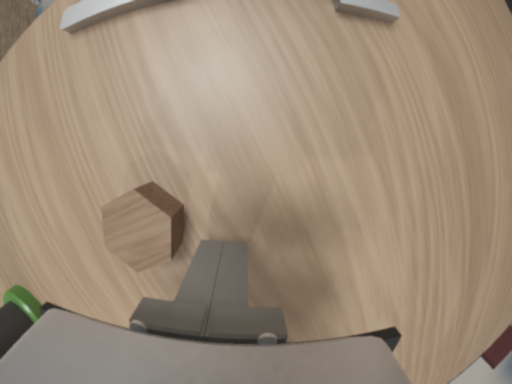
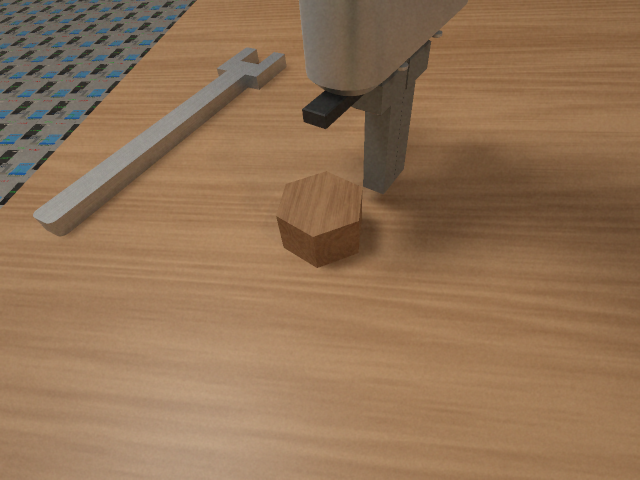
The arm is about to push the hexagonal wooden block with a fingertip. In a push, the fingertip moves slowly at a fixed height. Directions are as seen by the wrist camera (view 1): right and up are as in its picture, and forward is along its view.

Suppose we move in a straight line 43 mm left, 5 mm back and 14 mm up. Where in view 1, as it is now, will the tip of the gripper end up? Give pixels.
(149, 226)

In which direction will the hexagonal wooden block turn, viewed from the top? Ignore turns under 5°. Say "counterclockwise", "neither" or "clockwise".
neither
